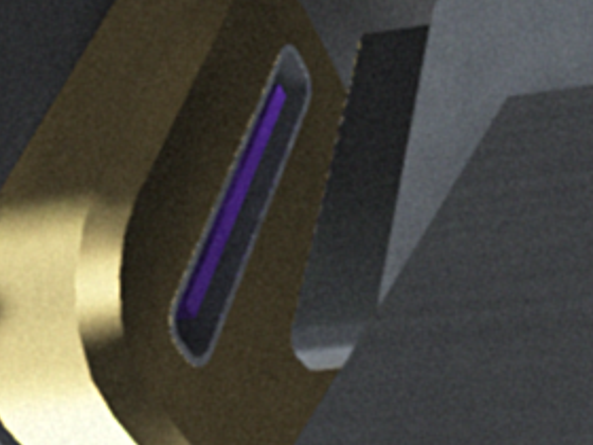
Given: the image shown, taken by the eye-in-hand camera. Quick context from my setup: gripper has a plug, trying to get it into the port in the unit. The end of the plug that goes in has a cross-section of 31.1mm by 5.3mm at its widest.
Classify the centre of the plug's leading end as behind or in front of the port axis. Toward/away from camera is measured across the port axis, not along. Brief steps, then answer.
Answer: Leading end at [339, 187], port at [248, 190]
Gap along the axis ≈ 8.8 mm
Pushed straight in, it lands at [245, 199]
Its miss has a component of 3.8 px toward the viewer
Scale that way ≈ 6.01 px/mm
Offset = 3.8 / 6.01 = 0.6 mm
=> In front

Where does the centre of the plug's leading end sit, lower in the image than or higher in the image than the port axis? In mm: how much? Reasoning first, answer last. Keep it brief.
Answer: Leading end at [339, 187], port at [248, 190]
Gap along the axis ≈ 8.8 mm
Pushed straight in, it lands at [245, 199]
Its miss has a component of 8.6 px toward the bottom of the picture
Scale that way ≈ 11.8 px/mm
Offset = 8.6 / 11.8 = 0.7 mm
=> 0.7 mm lower

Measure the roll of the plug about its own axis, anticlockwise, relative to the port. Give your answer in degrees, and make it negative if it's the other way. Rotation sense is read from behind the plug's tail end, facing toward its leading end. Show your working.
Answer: Across its leading end, its midline runs from [300, 362] to [372, 43]
Matched to the port, that would run from [286, 345] to [382, 61]
So it's rolled about 9° anticlockwise
=> +9

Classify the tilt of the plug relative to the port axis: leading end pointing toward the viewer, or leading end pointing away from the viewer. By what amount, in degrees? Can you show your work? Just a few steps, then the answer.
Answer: If it were straight, the plug would be seen about 64° from end-on
It's seen about 64° from end-on
Its tail end leans 64 - 64 = 0°
=> 0 degrees
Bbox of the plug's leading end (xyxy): [289, 34, 380, 368]
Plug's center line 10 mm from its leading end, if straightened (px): [450, 174]
